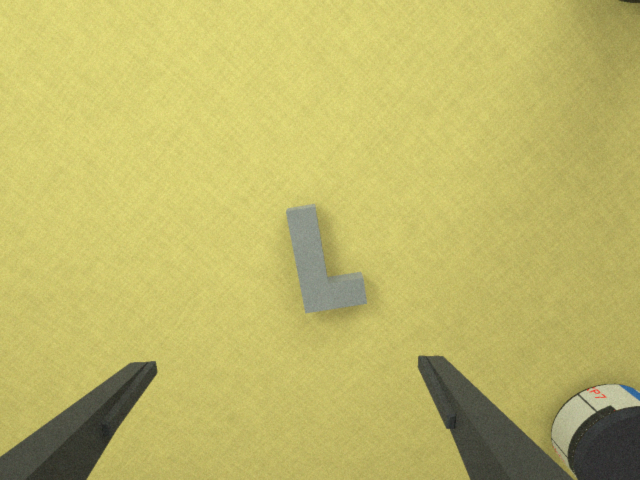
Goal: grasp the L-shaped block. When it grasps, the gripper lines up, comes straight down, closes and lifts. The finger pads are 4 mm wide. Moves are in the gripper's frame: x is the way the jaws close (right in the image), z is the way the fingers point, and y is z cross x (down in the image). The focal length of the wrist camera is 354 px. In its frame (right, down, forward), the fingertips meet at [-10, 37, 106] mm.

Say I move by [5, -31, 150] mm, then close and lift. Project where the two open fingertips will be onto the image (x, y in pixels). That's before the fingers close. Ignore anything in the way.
[253, 198] and [366, 196]

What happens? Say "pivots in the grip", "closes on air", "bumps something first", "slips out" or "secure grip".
closes on air

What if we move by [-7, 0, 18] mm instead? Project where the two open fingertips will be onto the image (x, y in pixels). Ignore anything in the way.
[161, 336] and [384, 331]

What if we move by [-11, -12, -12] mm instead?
[88, 354] and [390, 348]

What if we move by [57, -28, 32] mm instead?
[341, 245] and [552, 241]

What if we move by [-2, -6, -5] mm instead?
[140, 359] and [417, 354]
